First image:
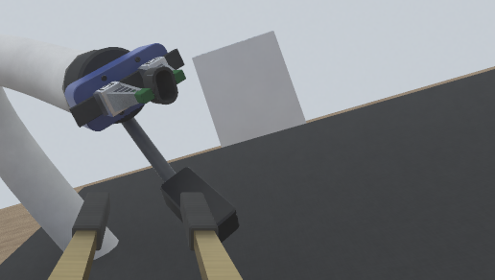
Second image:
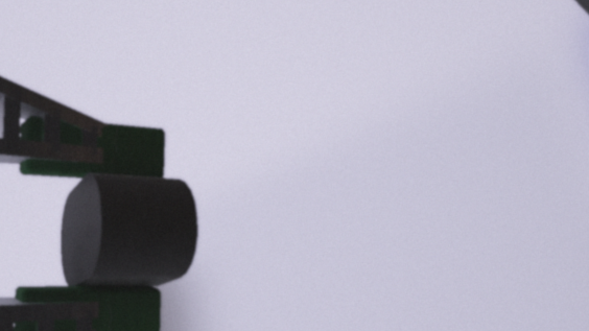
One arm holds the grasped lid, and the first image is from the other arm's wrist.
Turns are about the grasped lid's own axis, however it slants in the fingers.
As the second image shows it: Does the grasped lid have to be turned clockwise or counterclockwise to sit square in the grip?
clockwise
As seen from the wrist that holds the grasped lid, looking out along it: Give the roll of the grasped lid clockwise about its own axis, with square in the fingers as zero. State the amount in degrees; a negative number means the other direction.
-13
